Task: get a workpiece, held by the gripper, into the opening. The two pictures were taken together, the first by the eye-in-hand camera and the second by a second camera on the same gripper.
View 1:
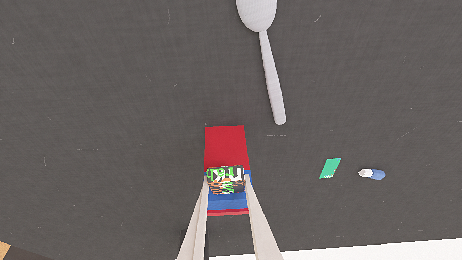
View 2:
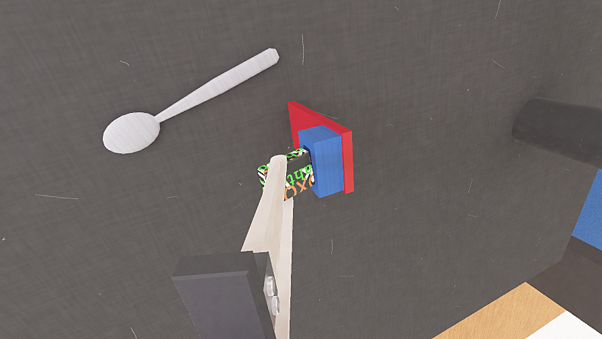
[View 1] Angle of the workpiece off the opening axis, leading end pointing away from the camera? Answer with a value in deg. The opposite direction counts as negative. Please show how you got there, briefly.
If it were straight, the workpiece would be seen about 28° from end-on
It's seen about 15° from end-on
Its back end leans 28 - 15 = 13° closer to the camera, so its leading end points farther from the camera
Answer: +13
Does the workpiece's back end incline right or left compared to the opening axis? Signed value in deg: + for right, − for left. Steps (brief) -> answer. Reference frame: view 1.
Leading end at [228, 186]
30 mm back along its center line: [225, 175]
If it were straight, that would be at [227, 166]
The difference has a component of 2.5 px left
At about 1.46 px/mm, that's 2.5 / 1.46 = 1.7 mm
Its back end leans asin(1.7 / 30) = 3° that way, so its leading end points right
Answer: -3
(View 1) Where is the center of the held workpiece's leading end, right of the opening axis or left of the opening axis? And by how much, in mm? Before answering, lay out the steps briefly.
Leading end at [228, 186], opening at [227, 184]
Gap along the axis ≈ 2.0 mm
Pushed straight in, it lands at [228, 187]
Its miss has a component of 0.7 px right
Scale that way ≈ 1.23 px/mm
Offset = 0.7 / 1.23 = 0.6 mm
Answer: 0.6 mm right
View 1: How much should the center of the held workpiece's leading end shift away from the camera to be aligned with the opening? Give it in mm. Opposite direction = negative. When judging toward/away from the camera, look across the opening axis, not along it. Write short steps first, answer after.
View 1: leading end at [228, 186], opening at [227, 184]
View 2: leading end at [307, 166], opening at [308, 164]
Let g be the gap along the axis, d the offset away from view 1's camera, and s the offset to the right in view 1
s ≈ 0.5 mm
In view 1 it looks -1.6 mm out along the axis: 0.47 g + 0.88 d = -1.6
In view 2 it looks 1.0 mm out along the axis: 0.95 g + 0.27 d - 0.16 s = 1.0
Solving: g = 1.9 mm, d = -2.9 mm
Answer: +2.9
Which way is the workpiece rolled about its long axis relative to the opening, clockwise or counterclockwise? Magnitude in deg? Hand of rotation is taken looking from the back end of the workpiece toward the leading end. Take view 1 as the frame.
1 degree counterclockwise
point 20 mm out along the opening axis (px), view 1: [227, 171]
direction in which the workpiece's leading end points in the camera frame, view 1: [0.05, 0.50, 0.87]
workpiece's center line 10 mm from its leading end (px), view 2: [295, 172]
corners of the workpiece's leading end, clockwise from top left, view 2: [299, 147], [309, 151], [315, 184], [306, 179]
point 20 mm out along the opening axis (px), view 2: [280, 172]
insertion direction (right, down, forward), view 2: [0.92, -0.28, 0.29]
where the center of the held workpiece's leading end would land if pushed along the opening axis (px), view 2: [310, 165]
